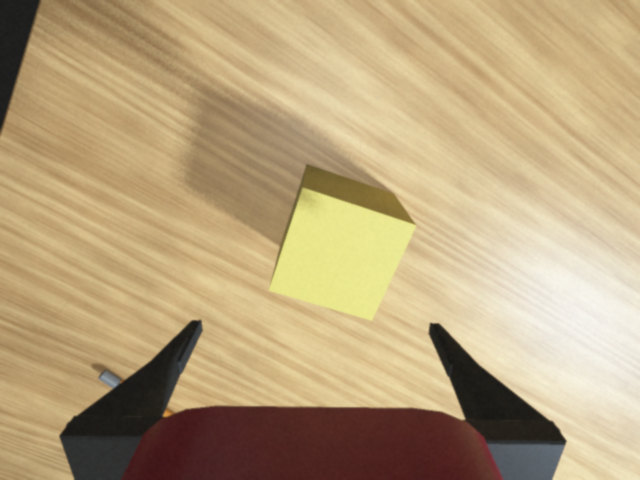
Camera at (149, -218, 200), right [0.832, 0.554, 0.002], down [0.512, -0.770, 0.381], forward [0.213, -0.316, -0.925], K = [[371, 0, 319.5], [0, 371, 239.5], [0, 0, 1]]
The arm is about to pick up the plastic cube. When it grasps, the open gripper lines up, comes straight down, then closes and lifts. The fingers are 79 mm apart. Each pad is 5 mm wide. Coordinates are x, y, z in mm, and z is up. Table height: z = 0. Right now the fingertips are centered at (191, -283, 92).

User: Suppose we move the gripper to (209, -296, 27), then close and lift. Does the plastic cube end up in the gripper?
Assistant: No.

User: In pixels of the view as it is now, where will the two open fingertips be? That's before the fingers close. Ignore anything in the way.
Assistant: (256, 284) and (404, 286)

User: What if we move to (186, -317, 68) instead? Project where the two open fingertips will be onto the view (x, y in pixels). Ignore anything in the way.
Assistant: (173, 341) and (354, 343)

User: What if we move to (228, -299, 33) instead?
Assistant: (283, 312) and (432, 314)

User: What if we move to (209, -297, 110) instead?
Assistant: (214, 413) and (457, 416)

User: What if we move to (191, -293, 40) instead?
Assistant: (223, 276) and (385, 278)

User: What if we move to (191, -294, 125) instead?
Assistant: (149, 423) and (434, 426)

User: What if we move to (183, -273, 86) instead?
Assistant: (198, 283) and (423, 286)

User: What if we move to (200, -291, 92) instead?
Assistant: (214, 351) and (433, 354)

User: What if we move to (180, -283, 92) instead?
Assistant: (171, 309) and (402, 312)
